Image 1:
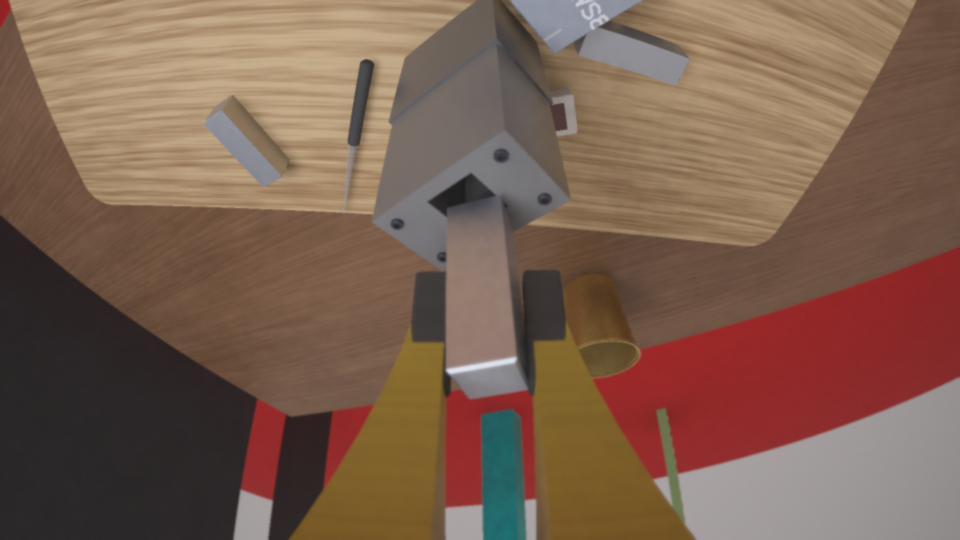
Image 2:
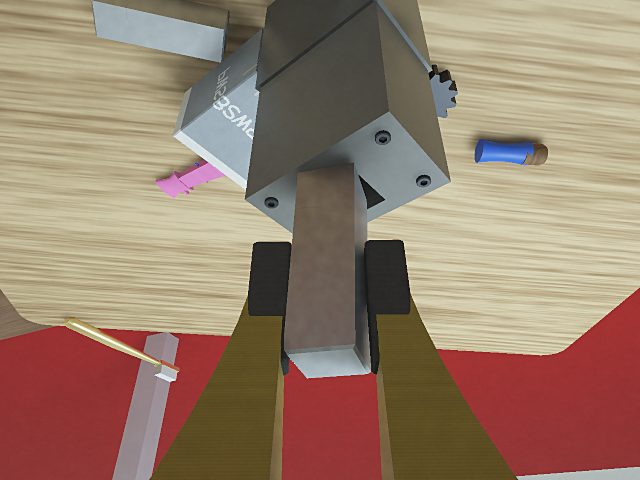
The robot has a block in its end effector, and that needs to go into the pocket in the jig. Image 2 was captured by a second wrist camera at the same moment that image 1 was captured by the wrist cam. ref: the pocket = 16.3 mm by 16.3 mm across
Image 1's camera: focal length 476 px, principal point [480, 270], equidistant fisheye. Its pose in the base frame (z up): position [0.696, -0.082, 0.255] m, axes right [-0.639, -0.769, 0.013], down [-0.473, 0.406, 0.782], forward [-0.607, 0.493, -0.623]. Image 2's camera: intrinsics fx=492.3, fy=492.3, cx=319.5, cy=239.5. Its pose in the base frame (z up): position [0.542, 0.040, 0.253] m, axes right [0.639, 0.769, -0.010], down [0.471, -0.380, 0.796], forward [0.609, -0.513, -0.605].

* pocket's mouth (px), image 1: [467, 203]
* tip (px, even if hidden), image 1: [481, 218]
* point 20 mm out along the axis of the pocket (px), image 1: [467, 258]
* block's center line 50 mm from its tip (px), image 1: [490, 374]
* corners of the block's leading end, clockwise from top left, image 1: [450, 207], [498, 195], [510, 229], [465, 240]
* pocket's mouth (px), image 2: [346, 197]
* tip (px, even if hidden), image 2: [333, 185]
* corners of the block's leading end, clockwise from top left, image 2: [301, 172], [352, 162], [363, 197], [316, 204]
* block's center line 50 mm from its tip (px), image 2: [328, 356]
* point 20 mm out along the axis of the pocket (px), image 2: [347, 253]
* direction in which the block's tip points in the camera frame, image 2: [0.04, -0.81, 0.58]
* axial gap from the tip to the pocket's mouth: 1 mm
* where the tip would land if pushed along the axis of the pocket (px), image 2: [333, 183]
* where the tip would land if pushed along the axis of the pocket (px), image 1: [481, 217]
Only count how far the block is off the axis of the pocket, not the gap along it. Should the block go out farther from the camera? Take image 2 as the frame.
Yes
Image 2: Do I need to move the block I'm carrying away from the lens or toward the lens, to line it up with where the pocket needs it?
I need to move it away from the lens.
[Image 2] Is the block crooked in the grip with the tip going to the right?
yes
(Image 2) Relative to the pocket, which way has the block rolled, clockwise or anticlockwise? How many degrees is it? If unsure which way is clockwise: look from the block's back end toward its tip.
clockwise, 23°
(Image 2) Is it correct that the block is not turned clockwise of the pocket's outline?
No
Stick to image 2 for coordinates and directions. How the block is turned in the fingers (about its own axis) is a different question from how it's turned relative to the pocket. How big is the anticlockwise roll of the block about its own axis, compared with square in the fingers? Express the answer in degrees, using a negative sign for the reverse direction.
15
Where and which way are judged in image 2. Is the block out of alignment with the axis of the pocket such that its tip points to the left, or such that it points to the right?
right
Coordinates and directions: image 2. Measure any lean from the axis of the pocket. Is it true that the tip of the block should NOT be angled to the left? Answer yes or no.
no
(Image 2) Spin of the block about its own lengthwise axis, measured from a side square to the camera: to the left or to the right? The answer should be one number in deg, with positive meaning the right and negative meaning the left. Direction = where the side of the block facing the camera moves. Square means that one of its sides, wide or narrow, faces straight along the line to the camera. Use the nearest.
-16
